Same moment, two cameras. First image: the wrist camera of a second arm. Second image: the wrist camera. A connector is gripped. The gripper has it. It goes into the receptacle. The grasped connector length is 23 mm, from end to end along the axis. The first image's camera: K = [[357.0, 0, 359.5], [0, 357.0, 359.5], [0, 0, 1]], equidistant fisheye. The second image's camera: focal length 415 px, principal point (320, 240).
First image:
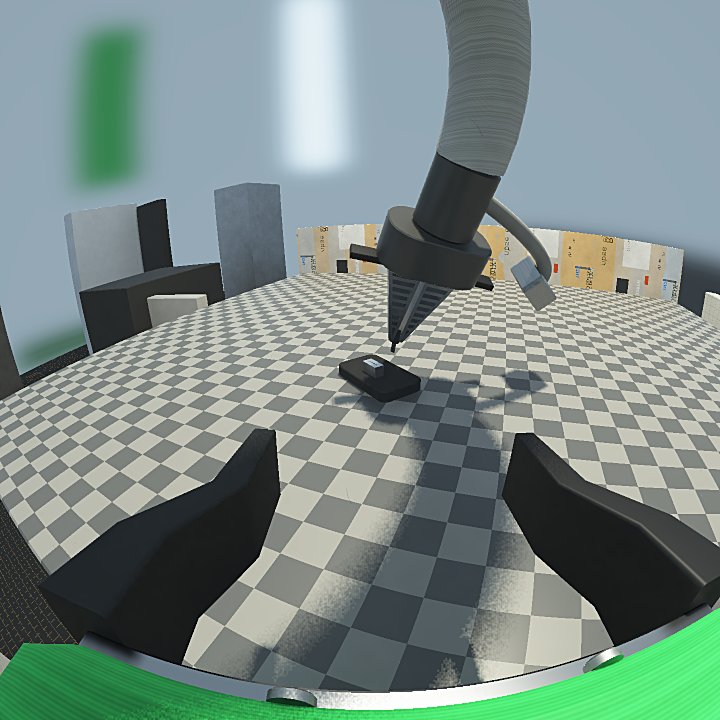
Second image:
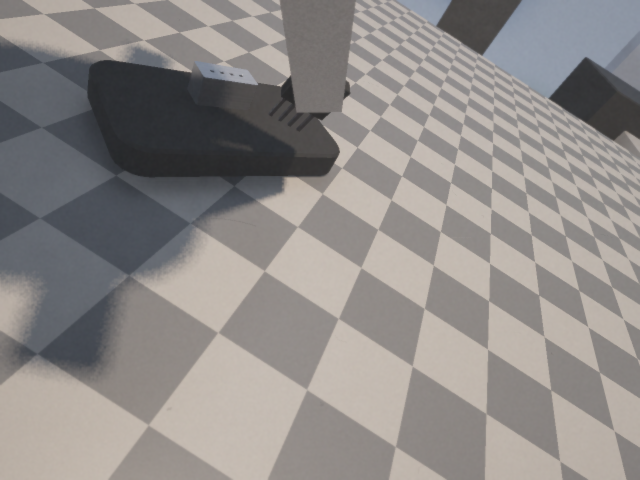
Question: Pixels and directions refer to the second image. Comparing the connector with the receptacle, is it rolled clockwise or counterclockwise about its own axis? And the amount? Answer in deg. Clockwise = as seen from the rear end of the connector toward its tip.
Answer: clockwise, 23°
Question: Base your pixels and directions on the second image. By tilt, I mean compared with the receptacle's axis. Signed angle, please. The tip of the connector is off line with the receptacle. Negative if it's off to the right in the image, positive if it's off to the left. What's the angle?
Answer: 14°
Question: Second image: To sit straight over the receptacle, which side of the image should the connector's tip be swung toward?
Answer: Right
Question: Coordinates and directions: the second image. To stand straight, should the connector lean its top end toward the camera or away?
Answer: away
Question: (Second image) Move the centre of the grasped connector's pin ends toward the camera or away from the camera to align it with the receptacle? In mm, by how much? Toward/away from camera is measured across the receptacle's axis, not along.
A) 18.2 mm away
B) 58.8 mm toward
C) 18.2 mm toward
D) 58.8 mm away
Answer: A
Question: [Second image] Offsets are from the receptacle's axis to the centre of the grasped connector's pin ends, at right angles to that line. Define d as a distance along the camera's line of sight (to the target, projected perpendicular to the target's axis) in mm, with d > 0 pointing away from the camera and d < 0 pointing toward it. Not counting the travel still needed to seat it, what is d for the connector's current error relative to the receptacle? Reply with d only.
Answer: -18.2
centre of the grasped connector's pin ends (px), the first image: (392, 352)
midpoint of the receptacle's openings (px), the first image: (373, 363)
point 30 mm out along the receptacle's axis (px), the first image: (371, 331)
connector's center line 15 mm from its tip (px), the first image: (395, 336)
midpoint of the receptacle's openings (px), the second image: (227, 73)
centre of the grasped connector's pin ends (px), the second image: (284, 122)
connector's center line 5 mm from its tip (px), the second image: (293, 112)
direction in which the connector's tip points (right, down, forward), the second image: [-0.62, 0.40, 0.68]
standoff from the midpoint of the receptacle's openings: 1.4 mm
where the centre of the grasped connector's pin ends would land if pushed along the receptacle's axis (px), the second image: (282, 126)
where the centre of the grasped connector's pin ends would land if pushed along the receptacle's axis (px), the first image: (392, 353)
